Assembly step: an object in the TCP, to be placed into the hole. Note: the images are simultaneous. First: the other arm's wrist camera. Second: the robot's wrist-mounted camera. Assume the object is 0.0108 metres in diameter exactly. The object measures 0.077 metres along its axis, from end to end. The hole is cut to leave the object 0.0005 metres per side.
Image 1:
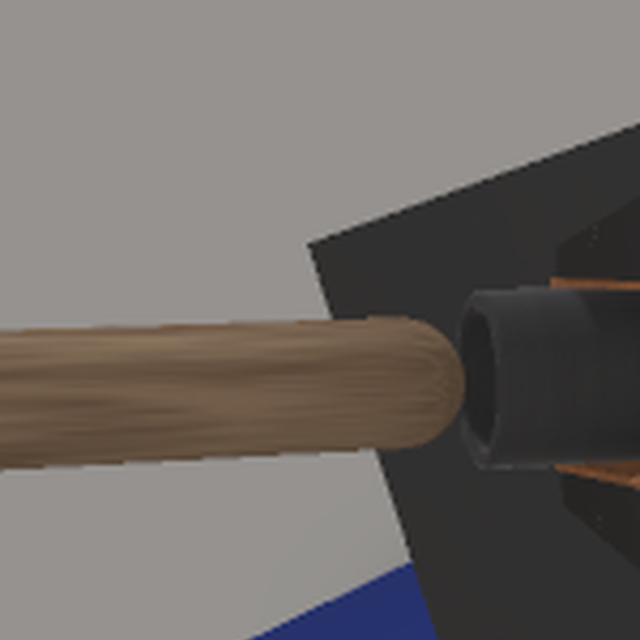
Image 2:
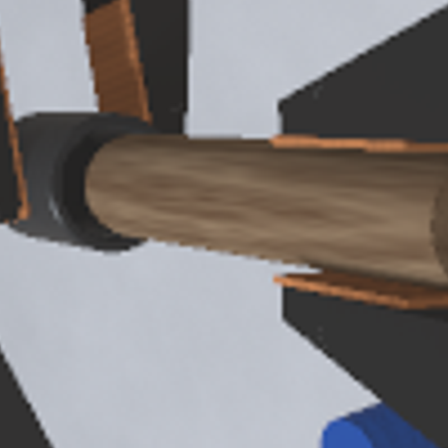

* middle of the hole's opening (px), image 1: (476, 380)
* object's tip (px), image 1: (461, 380)
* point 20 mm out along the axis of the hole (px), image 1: (235, 390)
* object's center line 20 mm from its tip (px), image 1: (219, 391)
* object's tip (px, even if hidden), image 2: (119, 183)
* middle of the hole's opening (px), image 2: (115, 182)
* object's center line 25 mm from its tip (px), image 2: (211, 193)
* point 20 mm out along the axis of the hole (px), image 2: (186, 190)
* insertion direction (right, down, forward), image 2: [-0.46, -0.02, 0.89]
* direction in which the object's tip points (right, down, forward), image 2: [-0.46, -0.02, 0.89]
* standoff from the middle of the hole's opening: 1.3 mm
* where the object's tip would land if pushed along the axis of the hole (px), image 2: (115, 182)
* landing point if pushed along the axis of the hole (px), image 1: (476, 380)
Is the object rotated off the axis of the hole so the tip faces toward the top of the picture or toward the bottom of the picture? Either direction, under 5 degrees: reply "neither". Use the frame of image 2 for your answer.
neither
